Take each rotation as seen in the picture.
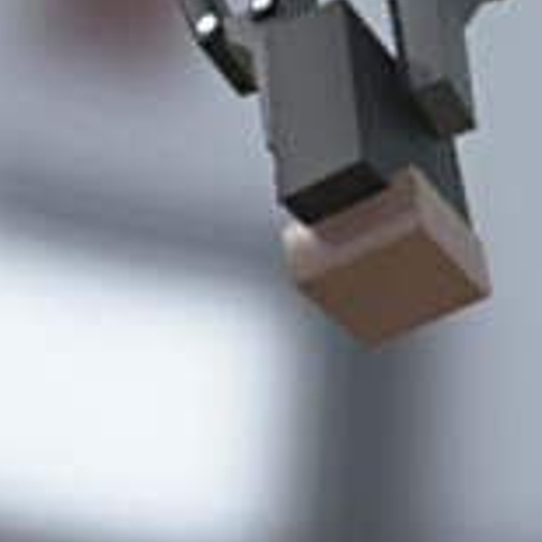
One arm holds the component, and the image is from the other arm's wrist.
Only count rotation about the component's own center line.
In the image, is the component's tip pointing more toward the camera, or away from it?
Toward
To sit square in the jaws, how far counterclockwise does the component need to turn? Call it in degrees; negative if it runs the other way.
-7
